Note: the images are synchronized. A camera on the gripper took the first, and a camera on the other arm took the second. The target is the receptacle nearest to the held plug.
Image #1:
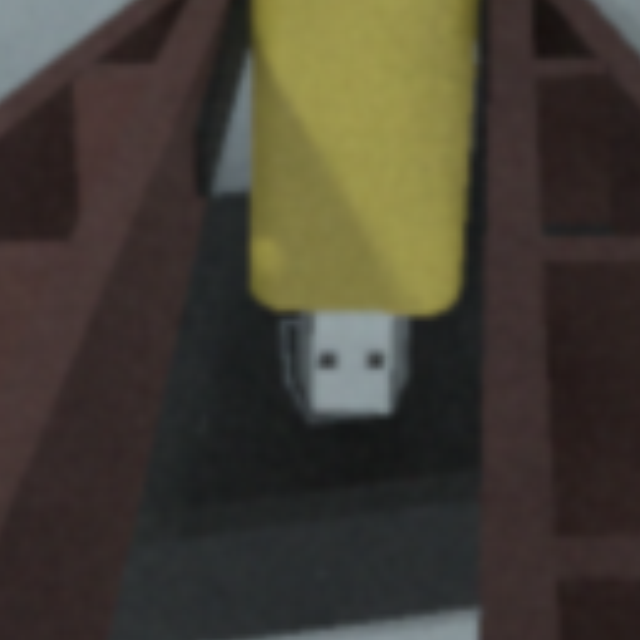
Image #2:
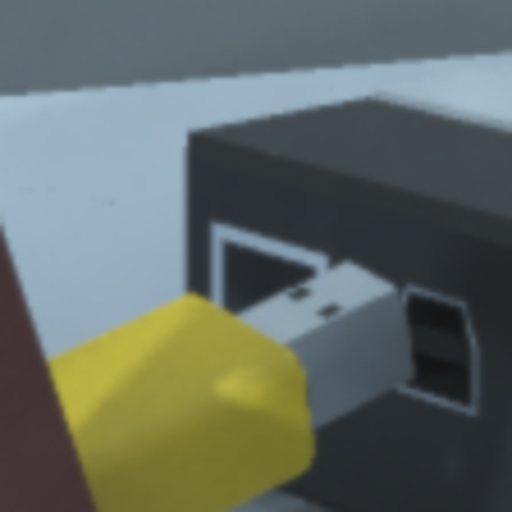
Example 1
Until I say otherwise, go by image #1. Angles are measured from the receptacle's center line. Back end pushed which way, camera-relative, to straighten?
Toward the camera.
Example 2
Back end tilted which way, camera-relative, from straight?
Away from the camera.
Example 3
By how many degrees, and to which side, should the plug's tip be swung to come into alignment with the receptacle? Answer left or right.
3 degrees, right
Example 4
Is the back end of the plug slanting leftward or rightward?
It slants rightward.
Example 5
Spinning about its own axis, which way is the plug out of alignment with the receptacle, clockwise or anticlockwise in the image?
It's out clockwise.
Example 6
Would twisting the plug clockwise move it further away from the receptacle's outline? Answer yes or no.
Yes
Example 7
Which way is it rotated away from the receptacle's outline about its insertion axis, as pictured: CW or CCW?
CW
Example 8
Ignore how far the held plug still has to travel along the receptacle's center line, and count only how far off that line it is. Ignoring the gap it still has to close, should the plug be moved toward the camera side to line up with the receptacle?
No
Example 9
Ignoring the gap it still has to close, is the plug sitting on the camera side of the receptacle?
Yes
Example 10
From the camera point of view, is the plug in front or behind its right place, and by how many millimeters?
In front, 4 mm
